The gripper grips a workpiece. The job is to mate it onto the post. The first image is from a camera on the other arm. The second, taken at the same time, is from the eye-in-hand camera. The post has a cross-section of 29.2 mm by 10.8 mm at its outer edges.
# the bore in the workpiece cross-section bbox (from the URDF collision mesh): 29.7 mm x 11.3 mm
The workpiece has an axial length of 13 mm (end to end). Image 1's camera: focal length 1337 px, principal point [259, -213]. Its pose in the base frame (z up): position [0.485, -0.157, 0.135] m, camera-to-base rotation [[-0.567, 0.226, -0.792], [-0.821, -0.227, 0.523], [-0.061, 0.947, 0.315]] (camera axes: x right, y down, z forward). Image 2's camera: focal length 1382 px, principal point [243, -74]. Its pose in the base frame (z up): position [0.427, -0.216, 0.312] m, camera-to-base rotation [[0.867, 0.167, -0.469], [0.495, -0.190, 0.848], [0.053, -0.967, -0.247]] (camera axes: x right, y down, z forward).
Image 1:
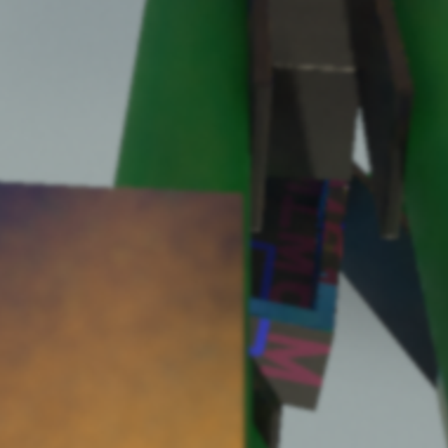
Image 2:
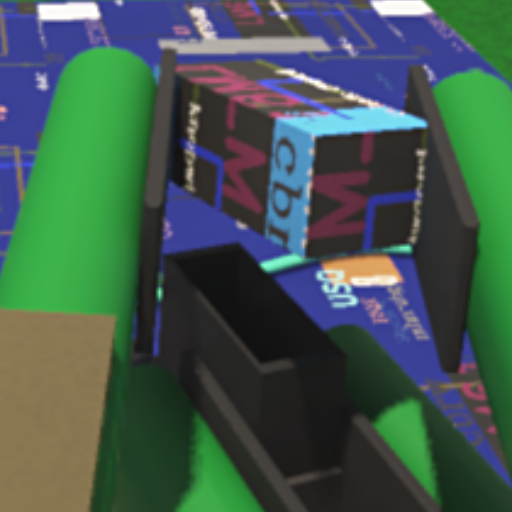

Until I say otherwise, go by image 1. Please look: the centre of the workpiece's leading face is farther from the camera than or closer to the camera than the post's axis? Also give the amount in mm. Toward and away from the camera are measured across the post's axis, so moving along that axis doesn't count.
closer, 2.7 mm
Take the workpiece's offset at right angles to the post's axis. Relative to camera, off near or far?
Near
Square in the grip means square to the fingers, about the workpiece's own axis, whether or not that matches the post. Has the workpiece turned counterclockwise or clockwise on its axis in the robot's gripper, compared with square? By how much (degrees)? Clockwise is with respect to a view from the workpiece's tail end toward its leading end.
counterclockwise, 30.8 deg
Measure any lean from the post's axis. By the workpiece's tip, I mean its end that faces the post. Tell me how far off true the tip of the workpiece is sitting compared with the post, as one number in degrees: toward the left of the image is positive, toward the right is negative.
-5.3°
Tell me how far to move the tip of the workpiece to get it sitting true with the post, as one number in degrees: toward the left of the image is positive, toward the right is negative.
5.3°
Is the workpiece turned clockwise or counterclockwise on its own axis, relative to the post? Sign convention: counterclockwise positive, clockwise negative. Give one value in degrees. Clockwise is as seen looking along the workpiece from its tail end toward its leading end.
6.4
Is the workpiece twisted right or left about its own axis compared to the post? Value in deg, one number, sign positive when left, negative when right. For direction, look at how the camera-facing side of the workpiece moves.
6.4
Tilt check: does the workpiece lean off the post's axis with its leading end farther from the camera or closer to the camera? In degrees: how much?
closer, 6.7 deg
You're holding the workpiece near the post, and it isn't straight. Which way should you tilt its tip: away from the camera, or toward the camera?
away
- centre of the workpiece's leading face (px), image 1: [282, 213]
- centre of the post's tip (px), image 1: [300, 109]
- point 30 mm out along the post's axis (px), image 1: [283, 305]
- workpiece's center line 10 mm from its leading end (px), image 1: [270, 271]
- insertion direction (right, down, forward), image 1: [0.07, -0.95, -0.31]
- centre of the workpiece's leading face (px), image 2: [276, 205]
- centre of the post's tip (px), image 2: [249, 301]
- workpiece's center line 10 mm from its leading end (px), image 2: [283, 121]
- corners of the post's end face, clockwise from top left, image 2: [162, 254], [238, 241], [347, 355], [262, 373]
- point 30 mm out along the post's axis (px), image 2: [265, 68]
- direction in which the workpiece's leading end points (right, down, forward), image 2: [-0.08, 0.99, 0.10]
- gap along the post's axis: 13.8 mm
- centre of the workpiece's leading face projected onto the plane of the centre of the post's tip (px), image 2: [269, 310]
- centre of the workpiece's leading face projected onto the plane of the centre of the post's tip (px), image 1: [290, 120]
